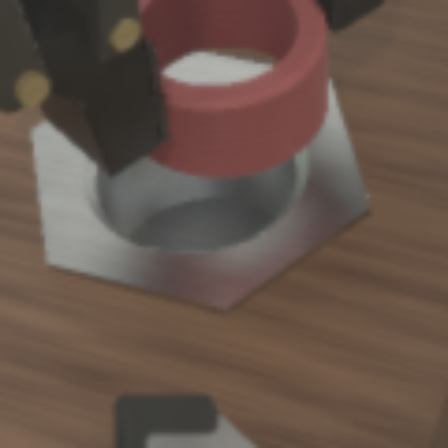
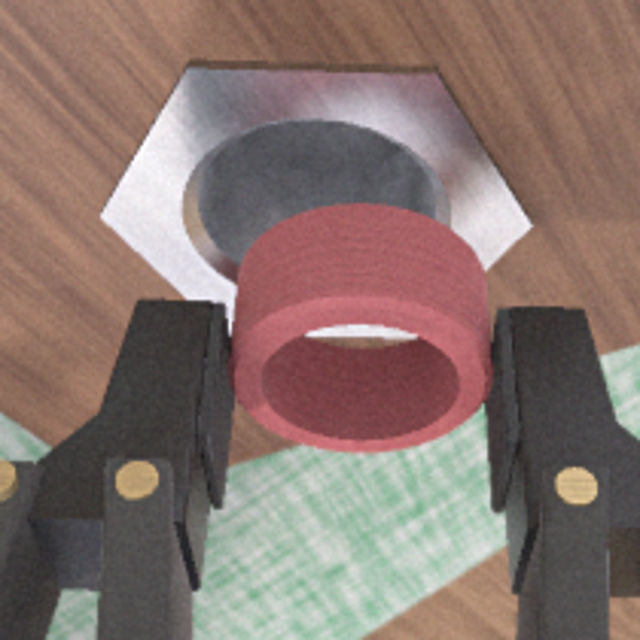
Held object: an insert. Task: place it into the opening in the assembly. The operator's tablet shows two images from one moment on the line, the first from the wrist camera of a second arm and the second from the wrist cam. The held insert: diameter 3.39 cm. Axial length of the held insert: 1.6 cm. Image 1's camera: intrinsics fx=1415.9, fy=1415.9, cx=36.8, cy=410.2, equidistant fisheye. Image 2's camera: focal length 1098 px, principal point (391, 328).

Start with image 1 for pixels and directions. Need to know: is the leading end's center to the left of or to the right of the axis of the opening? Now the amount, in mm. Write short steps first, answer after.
Leading end at (224, 100), opening at (194, 165)
Gap along the axis ≈ 11.8 mm
Pushed straight in, it lands at (229, 150)
Its miss has a component of 36.9 px right
Scale that way ≈ 5.95 px/mm
Offset = 36.9 / 5.95 = 6.2 mm
Answer: 6.2 mm right
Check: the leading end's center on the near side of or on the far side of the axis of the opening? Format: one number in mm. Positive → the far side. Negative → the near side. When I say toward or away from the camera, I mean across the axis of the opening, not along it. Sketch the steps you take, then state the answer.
Image 1: leading end at (224, 100), opening at (194, 165)
Image 2: leading end at (362, 291), opening at (317, 221)
Let g be the gap along the axis, d the offset away from image 1's camera, and s the offset to the right in image 1
s ≈ 6.2 mm
In image 1 it looks 9.9 mm out along the axis: 0.68 g + 0.73 d - 0.01 s = 9.9
In image 2 it looks 9.2 mm out along the axis: 0.72 g - 0.59 d + 0.36 s = 9.2
Solving: g = 11.8 mm, d = 2.6 mm
Answer: 2.6
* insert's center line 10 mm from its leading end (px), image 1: (219, 55)
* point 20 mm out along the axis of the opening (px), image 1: (182, 80)
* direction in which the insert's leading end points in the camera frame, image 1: [0.18, 0.54, 0.82]
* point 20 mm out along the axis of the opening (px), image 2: (310, 331)
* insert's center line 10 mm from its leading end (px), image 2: (361, 349)
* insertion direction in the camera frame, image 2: [0.00, -0.78, 0.62]
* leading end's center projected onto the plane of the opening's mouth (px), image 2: (363, 228)
